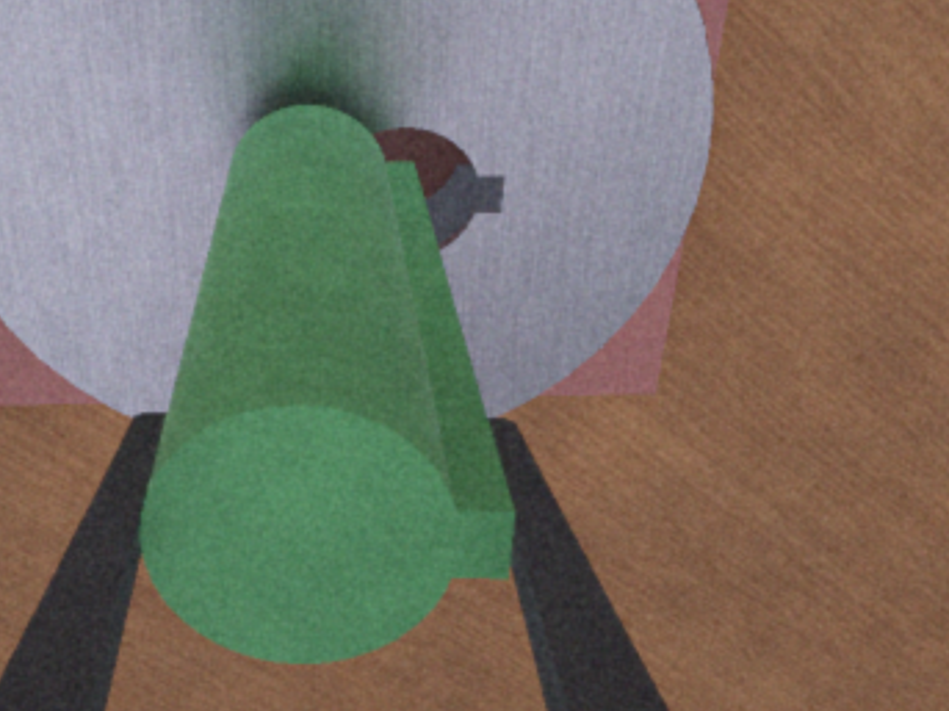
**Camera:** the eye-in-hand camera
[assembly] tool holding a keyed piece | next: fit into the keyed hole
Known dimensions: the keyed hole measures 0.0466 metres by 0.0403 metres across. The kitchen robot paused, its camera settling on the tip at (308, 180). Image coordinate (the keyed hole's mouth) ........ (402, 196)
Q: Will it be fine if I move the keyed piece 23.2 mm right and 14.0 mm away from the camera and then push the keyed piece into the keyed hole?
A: Not yet. Tilt the keyed piece's rear end 7° away from the camera, pivoting on its tip. Then make that move, and guide it straight in.
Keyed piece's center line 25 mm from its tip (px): (306, 225)
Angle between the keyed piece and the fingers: 0°
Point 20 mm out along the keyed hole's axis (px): (412, 239)
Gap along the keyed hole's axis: 9.7 mm
